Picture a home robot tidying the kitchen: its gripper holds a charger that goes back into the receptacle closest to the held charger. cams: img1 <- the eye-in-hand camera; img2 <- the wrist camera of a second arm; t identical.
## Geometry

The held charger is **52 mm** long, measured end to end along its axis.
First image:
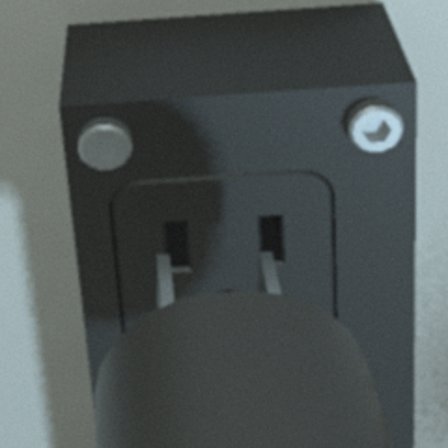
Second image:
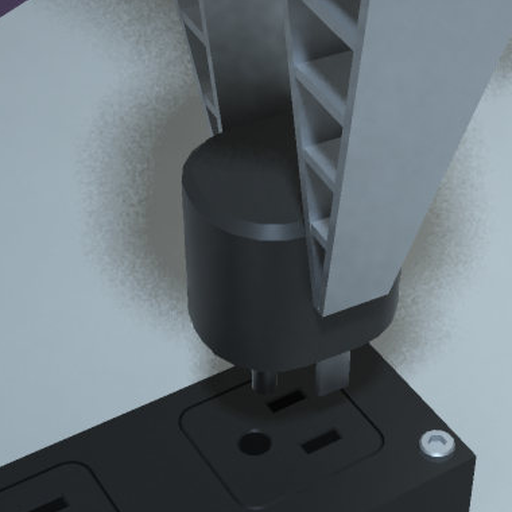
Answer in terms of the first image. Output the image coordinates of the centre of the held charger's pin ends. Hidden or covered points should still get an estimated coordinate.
(212, 305)
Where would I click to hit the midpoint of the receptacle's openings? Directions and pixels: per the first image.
(226, 274)
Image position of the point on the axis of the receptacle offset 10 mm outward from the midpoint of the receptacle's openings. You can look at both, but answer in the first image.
(231, 326)
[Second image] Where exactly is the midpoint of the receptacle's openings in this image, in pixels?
(281, 430)
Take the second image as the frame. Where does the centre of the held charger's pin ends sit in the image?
(292, 376)
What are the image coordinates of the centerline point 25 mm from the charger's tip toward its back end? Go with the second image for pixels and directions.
(294, 281)
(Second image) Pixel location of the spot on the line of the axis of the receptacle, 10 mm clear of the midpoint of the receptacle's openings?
(280, 394)
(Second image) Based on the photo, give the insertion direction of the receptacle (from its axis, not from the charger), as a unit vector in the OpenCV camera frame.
[-0.05, 0.75, 0.66]
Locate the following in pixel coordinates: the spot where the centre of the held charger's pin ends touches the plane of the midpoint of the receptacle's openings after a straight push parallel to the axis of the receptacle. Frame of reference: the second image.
(292, 414)
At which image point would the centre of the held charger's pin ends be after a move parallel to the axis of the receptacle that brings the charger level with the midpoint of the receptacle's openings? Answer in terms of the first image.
(207, 251)
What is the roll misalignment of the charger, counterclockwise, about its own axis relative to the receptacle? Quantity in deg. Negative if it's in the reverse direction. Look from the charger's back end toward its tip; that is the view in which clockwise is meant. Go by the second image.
-4.5
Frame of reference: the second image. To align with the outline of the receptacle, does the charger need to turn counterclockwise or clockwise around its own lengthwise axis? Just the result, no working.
counterclockwise
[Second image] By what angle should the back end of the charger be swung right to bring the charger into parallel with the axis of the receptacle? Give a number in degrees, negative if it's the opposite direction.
-1.0
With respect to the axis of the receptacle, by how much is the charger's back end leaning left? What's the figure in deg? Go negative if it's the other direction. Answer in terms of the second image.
-1.0
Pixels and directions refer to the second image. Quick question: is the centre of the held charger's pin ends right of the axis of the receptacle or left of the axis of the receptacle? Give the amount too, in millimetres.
2 mm right
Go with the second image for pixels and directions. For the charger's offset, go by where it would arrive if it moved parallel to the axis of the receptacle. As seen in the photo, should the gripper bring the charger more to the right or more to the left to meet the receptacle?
It should bring it more to the left.
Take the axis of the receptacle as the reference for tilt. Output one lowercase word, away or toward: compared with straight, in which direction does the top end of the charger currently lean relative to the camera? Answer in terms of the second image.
toward
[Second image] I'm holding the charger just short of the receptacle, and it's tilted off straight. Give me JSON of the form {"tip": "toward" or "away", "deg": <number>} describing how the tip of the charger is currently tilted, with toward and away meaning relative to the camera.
{"tip": "away", "deg": 2.0}
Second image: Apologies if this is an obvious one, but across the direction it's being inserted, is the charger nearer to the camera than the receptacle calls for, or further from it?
further
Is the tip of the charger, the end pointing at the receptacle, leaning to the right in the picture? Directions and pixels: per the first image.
No
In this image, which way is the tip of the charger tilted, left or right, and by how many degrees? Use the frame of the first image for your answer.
Left, 2.3 degrees
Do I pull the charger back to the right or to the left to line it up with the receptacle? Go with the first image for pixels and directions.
right
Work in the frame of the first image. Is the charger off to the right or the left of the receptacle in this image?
The left
